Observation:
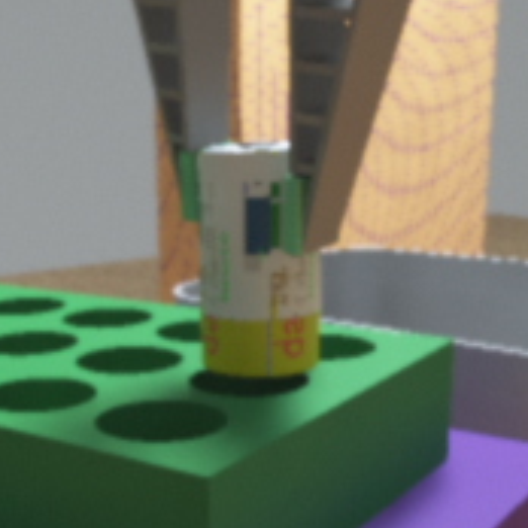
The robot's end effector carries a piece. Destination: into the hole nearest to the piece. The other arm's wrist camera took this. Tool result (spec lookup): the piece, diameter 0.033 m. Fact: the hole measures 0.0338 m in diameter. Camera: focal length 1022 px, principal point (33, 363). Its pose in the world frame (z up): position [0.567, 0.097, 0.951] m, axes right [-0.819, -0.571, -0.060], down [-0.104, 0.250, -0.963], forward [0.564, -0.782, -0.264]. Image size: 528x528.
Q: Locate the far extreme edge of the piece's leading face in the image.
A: (259, 349)
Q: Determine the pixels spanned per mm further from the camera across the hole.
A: 1.0
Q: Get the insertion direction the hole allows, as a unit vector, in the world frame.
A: [0.00, 0.00, -1.00]
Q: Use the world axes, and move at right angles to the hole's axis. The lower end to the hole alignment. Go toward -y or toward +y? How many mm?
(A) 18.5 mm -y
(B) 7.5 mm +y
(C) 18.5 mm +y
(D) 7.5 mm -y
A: B
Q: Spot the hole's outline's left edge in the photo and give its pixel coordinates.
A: (188, 379)
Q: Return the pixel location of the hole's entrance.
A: (248, 379)
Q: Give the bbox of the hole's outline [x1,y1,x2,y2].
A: [188, 363, 309, 397]
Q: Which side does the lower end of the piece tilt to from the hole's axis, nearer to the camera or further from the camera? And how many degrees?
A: Nearer, 1 deg
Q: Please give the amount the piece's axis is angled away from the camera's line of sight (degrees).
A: 76 deg
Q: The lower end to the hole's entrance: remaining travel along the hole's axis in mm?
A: 3.0 mm
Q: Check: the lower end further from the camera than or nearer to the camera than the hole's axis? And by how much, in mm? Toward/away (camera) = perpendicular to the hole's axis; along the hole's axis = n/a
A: Unclear from this view: somewhere between 3.0 mm nearer and 10.0 mm further. A closer look or another angle would help.
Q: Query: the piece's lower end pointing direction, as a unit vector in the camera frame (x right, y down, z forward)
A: [0.06, 0.97, 0.24]
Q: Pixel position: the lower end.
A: (259, 362)
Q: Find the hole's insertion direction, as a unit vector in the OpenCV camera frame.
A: [0.06, 0.96, 0.26]
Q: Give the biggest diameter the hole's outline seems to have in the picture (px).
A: 122 px
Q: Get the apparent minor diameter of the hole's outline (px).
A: 34 px
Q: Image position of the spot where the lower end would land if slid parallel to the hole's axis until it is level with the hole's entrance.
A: (259, 372)
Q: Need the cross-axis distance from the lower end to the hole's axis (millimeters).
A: 7.5 mm
